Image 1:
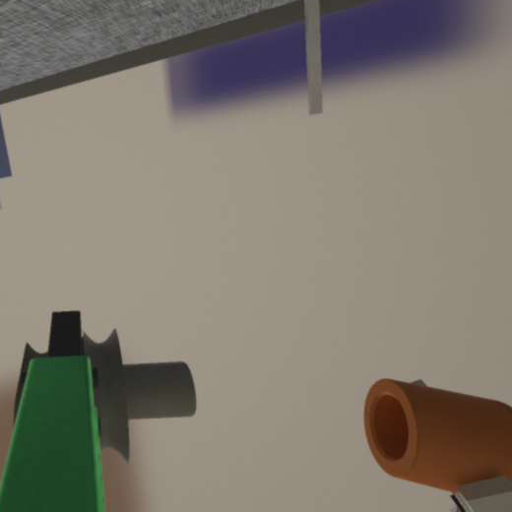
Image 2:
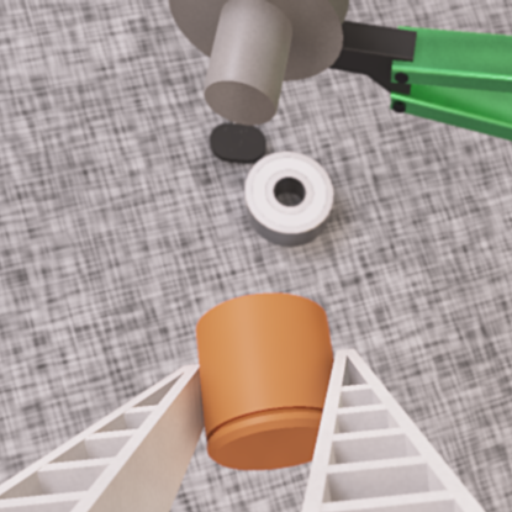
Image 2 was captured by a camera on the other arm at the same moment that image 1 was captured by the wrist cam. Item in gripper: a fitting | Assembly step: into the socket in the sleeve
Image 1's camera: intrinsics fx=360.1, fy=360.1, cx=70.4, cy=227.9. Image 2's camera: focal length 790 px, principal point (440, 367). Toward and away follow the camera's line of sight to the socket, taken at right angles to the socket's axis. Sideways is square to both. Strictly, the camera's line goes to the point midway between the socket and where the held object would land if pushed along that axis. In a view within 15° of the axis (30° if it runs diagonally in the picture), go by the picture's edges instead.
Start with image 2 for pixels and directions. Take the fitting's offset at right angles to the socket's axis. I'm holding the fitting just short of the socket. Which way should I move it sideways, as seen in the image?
Left.
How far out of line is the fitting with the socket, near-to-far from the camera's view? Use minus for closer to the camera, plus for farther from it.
-3 mm
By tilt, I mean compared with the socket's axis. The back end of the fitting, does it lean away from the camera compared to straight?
No
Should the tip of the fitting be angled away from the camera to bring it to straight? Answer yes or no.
no
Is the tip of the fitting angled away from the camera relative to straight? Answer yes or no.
yes
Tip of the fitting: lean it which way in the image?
Right
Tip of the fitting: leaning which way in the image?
Left
